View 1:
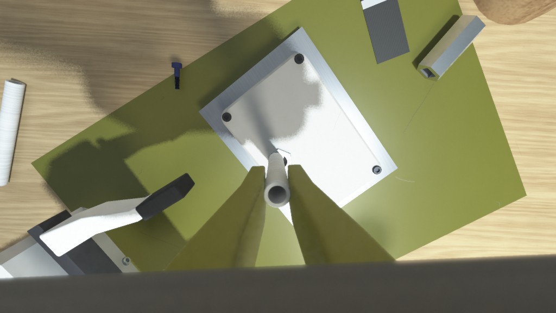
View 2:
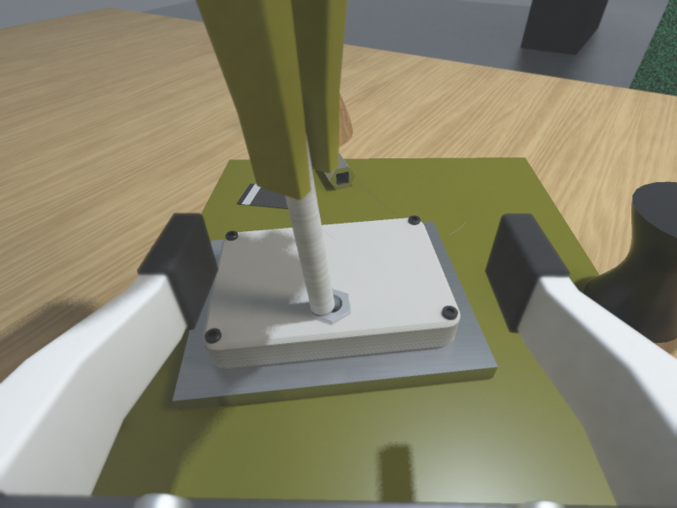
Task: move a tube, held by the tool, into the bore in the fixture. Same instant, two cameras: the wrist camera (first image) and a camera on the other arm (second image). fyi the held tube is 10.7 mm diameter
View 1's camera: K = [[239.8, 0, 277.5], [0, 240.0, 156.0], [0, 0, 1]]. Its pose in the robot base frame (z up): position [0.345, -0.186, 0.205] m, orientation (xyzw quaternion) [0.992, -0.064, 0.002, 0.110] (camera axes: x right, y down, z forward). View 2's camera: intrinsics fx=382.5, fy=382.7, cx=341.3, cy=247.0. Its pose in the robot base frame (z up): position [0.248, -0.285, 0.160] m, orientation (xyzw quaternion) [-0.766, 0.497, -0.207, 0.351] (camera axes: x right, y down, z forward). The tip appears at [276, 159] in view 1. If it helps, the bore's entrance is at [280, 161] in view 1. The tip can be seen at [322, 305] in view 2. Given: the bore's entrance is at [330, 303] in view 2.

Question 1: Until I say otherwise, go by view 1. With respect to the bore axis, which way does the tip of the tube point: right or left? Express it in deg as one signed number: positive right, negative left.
0
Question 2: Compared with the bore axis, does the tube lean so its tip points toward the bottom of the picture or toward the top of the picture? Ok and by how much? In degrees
4° down
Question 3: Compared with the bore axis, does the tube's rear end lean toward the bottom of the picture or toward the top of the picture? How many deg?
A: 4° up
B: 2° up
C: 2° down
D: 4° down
A
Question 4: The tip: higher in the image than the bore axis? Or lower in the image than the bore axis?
Higher
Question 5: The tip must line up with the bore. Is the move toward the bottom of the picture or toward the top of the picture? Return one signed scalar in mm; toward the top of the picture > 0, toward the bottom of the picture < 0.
-2.0
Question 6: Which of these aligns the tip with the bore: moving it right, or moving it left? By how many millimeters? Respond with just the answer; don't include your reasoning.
3.0 mm right
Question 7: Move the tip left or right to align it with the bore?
Right
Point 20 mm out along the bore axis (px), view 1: [280, 169]
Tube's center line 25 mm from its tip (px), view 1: [276, 165]
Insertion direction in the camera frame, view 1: [-0.02, -0.22, 0.98]
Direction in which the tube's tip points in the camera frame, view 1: [-0.01, -0.14, 0.99]
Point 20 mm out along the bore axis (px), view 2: [327, 272]
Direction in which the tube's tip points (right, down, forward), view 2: [0.10, 0.76, 0.64]
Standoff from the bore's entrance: 0.6 mm
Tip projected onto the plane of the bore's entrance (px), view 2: [322, 306]
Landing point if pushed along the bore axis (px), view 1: [276, 159]
